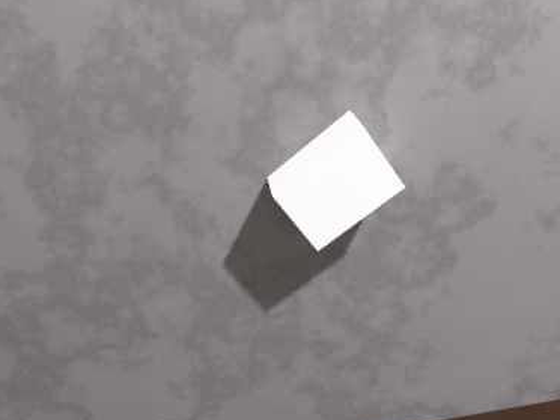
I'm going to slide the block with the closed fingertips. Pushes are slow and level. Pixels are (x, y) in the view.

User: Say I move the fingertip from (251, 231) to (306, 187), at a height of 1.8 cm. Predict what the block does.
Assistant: It slides, and turns clockwise by about 15° (seen from above).
